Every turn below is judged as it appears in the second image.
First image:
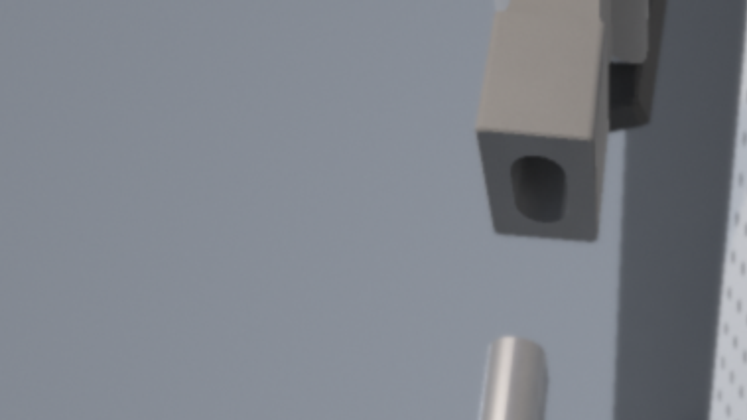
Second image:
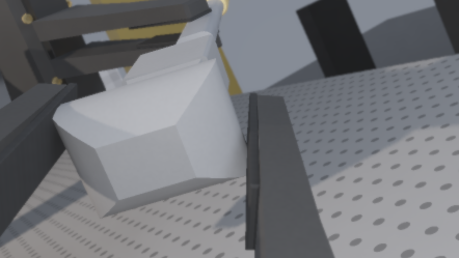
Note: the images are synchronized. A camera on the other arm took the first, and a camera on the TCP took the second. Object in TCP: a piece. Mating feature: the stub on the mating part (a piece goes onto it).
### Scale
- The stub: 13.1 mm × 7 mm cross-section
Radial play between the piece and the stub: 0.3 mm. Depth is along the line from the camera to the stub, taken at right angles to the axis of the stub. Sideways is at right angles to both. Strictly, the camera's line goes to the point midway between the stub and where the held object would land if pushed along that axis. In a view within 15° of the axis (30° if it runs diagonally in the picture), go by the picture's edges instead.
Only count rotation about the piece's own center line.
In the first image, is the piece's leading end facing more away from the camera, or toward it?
toward
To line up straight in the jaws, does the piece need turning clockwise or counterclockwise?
clockwise
